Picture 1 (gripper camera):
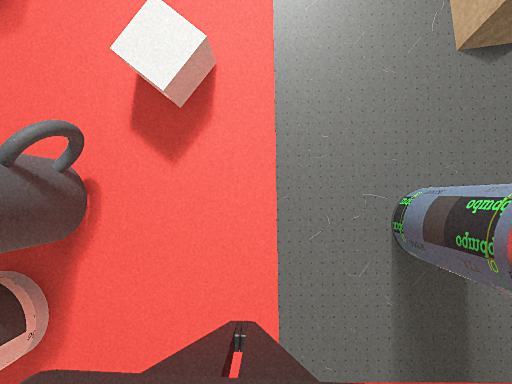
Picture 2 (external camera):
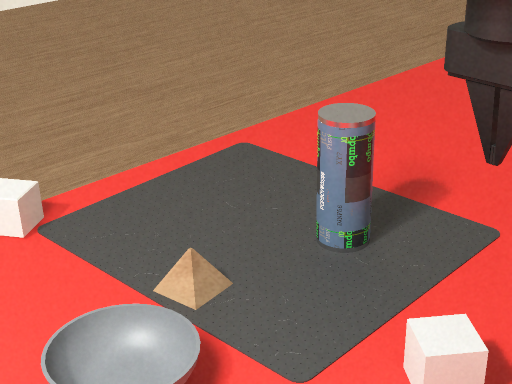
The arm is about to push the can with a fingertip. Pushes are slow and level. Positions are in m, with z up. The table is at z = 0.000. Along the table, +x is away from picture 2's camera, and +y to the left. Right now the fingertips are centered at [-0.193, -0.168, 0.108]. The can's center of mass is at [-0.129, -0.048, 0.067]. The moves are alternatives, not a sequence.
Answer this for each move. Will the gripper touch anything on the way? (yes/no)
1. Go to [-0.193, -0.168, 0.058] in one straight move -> no
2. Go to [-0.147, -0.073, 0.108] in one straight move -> yes
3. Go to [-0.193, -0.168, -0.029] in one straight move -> yes
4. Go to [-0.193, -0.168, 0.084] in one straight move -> no
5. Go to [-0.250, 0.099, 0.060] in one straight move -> no
